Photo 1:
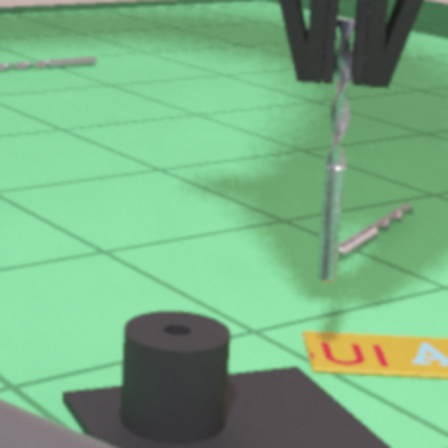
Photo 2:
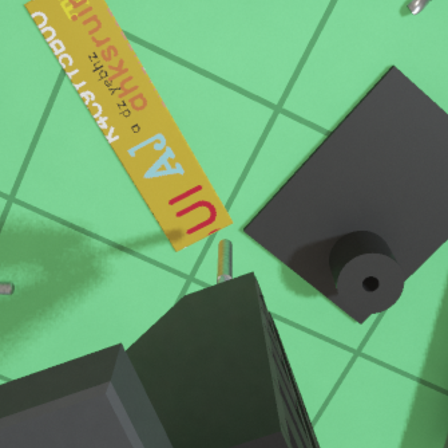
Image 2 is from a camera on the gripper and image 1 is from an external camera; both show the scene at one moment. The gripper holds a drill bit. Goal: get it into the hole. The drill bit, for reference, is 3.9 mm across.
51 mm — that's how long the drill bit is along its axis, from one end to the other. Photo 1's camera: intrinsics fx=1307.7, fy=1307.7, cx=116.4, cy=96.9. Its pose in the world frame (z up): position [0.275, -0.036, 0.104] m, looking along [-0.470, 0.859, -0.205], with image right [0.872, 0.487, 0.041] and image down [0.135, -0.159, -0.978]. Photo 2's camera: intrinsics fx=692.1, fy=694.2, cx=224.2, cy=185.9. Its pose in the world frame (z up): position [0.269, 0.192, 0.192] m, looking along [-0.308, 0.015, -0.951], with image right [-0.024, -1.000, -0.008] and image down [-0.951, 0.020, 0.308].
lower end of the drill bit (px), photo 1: (326, 279)
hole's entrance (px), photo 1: (177, 330)
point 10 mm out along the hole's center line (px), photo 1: (180, 274)
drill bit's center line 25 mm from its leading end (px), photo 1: (336, 154)
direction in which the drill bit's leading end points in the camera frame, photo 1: [-0.04, 0.98, 0.20]
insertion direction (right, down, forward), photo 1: [-0.04, 0.98, 0.20]
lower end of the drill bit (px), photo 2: (225, 245)
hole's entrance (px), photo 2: (370, 284)
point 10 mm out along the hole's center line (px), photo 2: (378, 301)
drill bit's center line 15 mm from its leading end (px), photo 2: (224, 268)
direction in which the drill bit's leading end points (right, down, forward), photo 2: [0.01, -0.31, 0.95]
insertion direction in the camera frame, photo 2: [0.01, -0.31, 0.95]
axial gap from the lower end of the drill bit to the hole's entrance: 0.2 mm
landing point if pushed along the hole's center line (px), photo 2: (225, 244)
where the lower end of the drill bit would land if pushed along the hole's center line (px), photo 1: (326, 280)
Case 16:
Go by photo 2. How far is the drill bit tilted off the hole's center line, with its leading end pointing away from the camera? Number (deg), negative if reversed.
0
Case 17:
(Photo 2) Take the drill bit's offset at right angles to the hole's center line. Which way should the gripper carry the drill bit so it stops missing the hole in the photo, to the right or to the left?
It should carry it to the right.
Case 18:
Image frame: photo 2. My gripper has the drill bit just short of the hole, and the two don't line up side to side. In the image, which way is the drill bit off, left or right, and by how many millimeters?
Left, 36.2 mm
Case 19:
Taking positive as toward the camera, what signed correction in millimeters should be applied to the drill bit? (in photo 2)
-20.5 mm
